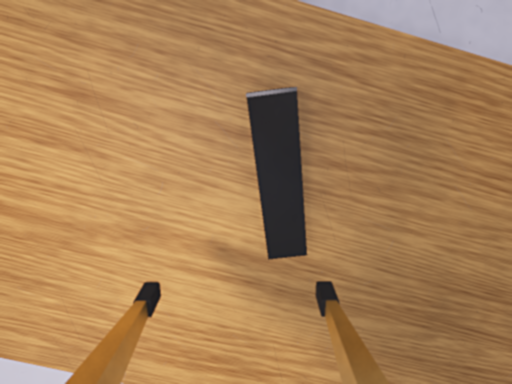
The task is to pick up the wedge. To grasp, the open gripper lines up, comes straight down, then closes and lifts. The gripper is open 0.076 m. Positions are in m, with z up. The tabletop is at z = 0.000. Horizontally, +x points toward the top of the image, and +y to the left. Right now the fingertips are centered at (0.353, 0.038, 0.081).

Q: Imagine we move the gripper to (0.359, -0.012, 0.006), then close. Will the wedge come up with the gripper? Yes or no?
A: No

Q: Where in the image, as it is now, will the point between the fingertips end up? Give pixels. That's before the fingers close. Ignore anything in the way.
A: (315, 219)
